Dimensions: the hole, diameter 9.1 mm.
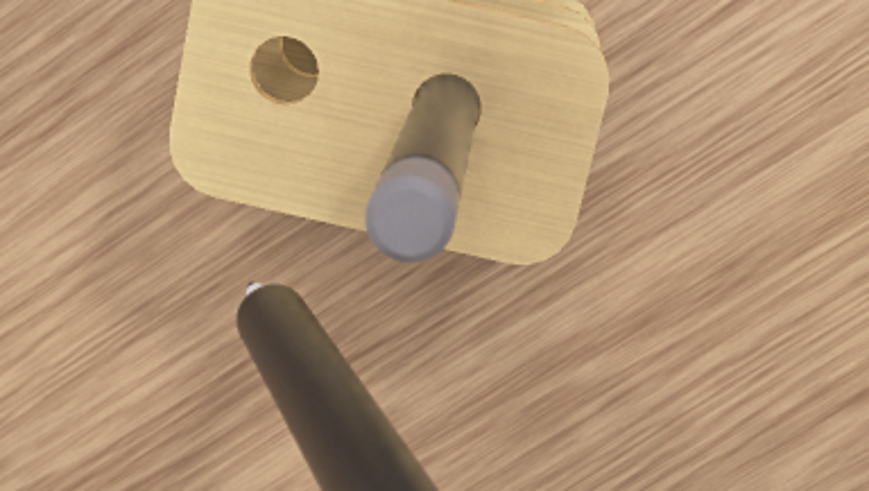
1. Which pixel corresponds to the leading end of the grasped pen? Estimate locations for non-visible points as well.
(251, 285)

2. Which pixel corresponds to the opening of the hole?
(284, 70)

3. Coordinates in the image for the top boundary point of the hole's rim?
(282, 36)

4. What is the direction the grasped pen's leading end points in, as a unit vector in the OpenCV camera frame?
[-0.32, -0.21, 0.92]

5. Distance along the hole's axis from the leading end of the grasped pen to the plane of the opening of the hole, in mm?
Hard to tell when looking along the axis: probably 1 to 20 mm. A look from the side would settle it.

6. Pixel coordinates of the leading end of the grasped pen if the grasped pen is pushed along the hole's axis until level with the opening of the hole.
(270, 255)

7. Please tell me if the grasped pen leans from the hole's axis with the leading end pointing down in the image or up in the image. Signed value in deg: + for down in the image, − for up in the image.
1.0

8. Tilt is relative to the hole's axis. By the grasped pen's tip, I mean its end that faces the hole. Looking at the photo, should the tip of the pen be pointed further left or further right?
It should be pointed further right.

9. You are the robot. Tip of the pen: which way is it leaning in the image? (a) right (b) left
b

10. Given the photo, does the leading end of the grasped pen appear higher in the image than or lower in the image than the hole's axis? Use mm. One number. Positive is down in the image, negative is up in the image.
25

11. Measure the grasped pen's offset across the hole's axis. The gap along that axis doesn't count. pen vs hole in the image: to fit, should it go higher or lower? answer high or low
high

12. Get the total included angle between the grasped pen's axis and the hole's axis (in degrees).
20.6
